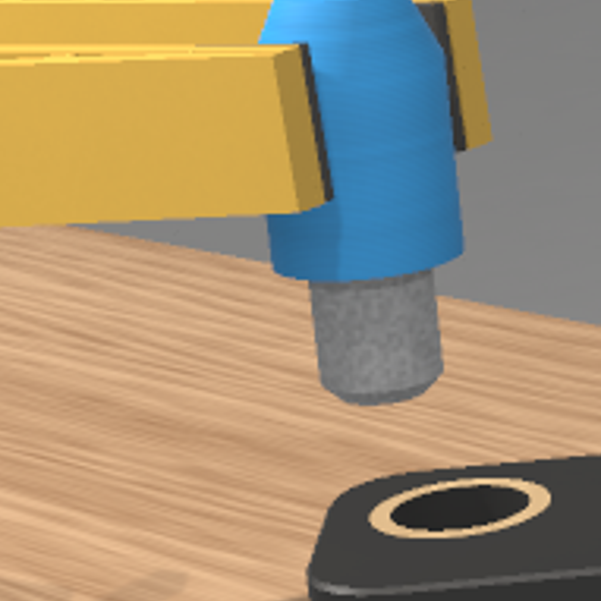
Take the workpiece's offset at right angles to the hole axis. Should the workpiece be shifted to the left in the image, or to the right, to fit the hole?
It should be shifted to the right.
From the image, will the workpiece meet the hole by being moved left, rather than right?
No
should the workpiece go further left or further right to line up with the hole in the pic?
further right
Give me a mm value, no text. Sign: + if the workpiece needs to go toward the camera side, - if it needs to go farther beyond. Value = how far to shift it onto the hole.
32
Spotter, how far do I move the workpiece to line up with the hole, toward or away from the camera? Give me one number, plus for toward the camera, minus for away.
+32 mm
